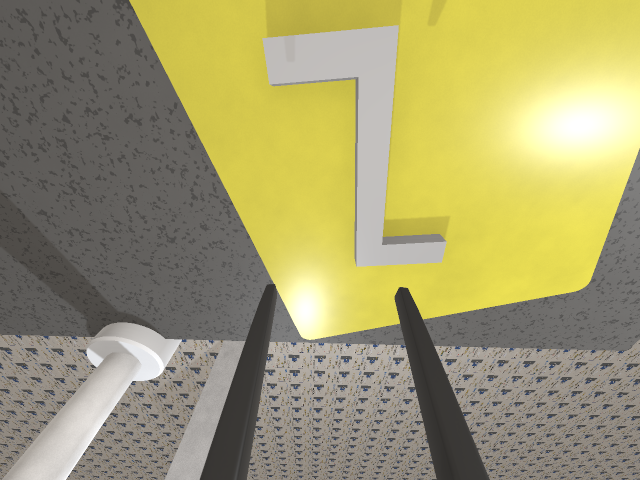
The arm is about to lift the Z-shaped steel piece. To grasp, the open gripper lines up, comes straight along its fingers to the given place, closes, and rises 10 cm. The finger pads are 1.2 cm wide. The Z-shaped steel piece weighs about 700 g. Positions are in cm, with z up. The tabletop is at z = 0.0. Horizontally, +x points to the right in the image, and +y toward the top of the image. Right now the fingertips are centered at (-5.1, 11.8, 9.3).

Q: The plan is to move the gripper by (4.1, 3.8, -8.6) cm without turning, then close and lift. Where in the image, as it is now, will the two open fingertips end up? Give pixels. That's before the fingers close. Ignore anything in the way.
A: (343, 178) and (426, 180)

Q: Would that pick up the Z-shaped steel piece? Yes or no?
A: Yes
